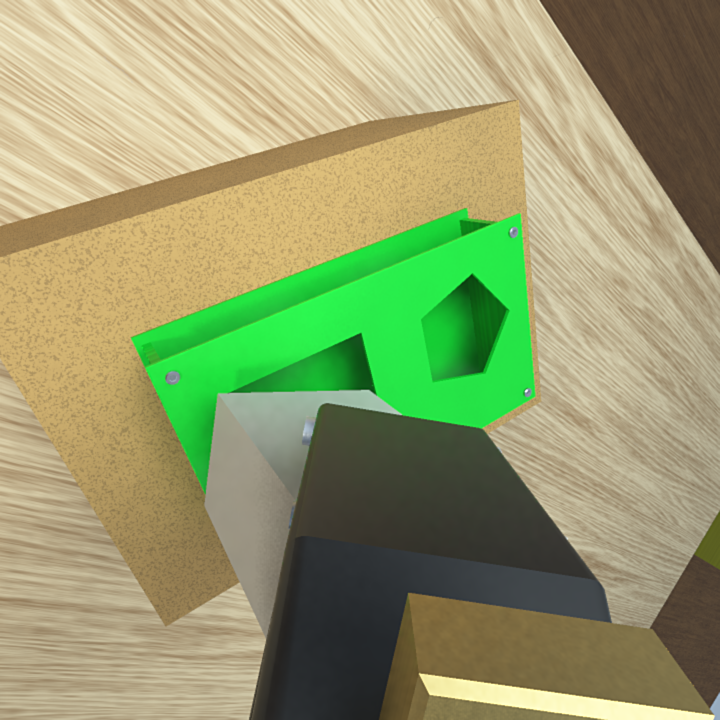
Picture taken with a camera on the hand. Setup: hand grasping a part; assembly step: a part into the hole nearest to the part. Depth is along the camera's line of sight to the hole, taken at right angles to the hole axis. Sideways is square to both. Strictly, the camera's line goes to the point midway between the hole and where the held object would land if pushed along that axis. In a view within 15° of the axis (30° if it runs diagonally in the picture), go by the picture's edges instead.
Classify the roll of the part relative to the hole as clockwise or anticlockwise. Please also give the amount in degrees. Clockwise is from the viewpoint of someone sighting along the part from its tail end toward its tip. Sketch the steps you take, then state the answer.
Across its tip, its midline runs from (211,450) to (357,438)
Matched to the hole, that would run from (216,482) to (356,409)
So it's rolled about 26° clockwise
Final answer: clockwise, 26°

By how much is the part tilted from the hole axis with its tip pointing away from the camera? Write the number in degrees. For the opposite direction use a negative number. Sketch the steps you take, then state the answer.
If it were straight, the part would be seen about 35° from end-on
It's seen about 37° from end-on
Its tail end leans 37 - 35 = 2° further from the camera, so its tip points nearer to the camera
Final answer: -2
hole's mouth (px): (309,410)
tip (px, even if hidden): (290,444)
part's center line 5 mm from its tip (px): (296,451)
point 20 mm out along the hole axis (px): (336,434)
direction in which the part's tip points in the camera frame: [-0.50, -0.34, 0.80]
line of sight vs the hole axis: 34°
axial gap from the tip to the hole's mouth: 13.1 mm
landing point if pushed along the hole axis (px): (275,427)
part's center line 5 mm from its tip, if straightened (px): (296,451)
